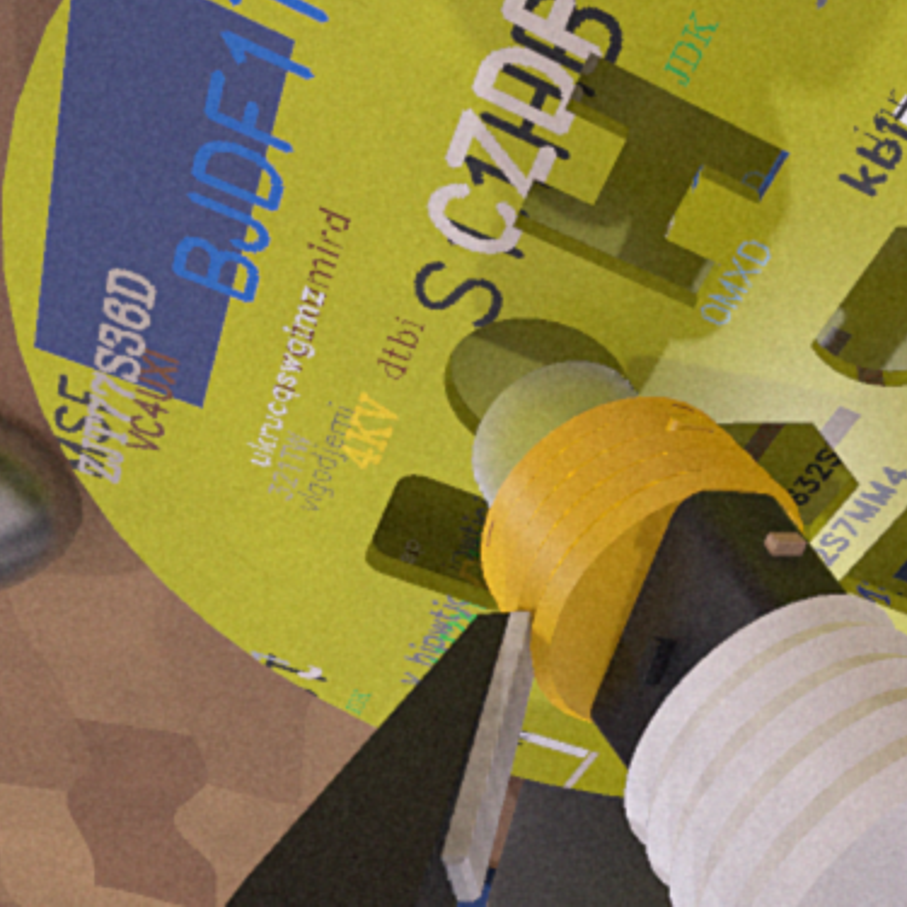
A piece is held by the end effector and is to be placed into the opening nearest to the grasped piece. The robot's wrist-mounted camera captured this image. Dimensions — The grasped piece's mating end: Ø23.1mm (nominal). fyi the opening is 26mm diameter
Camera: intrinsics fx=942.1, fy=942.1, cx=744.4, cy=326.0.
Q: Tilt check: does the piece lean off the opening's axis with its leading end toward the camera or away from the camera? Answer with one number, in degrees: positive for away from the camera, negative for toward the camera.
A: 18
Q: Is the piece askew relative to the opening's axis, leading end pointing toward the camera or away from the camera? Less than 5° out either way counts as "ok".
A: Away
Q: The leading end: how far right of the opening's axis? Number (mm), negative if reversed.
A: 4.0
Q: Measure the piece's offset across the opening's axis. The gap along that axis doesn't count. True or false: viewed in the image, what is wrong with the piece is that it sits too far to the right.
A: True
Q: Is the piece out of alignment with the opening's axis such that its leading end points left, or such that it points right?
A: Left
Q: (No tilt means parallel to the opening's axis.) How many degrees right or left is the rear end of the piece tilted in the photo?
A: 28° right.
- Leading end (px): (557, 437)
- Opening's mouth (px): (538, 394)
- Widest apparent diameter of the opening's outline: 191 px
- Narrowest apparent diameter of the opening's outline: 141 px
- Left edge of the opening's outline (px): (445, 368)
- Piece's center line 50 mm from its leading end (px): (760, 711)
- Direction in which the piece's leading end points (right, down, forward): [-0.52, -0.41, 0.75]
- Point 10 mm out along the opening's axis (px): (523, 444)
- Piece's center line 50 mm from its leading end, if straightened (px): (449, 824)
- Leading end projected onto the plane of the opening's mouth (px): (569, 395)
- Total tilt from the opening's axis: 33°
